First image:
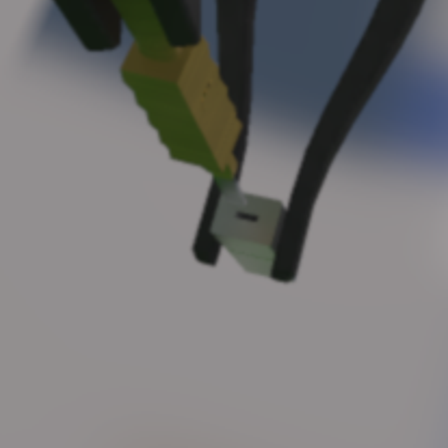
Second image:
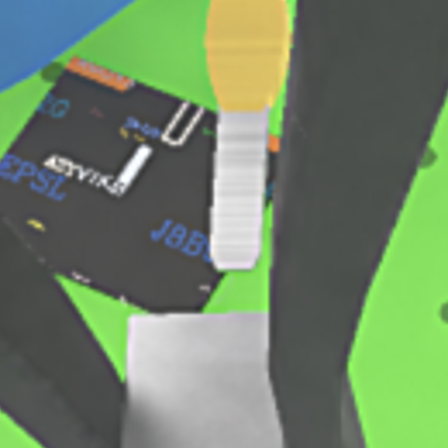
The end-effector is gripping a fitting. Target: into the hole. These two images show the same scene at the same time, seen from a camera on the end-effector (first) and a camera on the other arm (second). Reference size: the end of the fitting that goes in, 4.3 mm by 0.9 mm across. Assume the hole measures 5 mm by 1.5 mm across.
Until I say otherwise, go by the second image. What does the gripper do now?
Swing the fitting's rear end 6 degrees further from the camera, pivoting on its leading end. Roll it 4 degrees anticlockwise, as seen from its rear end. Move the fitting 0.9 mm to the left and 1.2 mm further from the camera. Then push it straight in.

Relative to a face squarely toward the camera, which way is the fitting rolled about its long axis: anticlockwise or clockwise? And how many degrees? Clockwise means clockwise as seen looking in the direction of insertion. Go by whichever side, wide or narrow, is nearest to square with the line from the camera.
Unclear from this view: somewhere between 37 degrees clockwise and 6 degrees clockwise. I'd look again from closer, or from another side.

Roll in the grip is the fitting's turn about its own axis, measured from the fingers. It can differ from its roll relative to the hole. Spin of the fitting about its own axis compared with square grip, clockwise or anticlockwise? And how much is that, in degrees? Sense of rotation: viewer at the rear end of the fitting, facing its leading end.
Clockwise, 21 degrees
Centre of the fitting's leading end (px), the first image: (237, 203)
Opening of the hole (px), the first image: (246, 216)
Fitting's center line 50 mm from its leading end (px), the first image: (181, 92)
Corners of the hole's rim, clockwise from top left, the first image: (236, 210), (258, 215), (256, 222), (234, 217)
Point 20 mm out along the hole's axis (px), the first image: (229, 191)
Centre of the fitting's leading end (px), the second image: (235, 270)
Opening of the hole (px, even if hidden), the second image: (222, 341)
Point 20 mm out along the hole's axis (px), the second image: (230, 144)
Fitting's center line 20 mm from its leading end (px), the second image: (246, 66)
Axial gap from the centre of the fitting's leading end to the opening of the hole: 6.4 mm
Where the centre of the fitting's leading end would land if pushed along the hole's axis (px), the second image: (232, 335)
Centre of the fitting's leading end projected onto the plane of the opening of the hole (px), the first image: (243, 211)

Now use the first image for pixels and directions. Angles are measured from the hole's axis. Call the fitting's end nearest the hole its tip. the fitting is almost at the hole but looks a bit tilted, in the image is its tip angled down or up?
its tip is angled down.

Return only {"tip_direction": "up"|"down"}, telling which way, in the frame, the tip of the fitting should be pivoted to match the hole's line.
{"tip_direction": "up"}
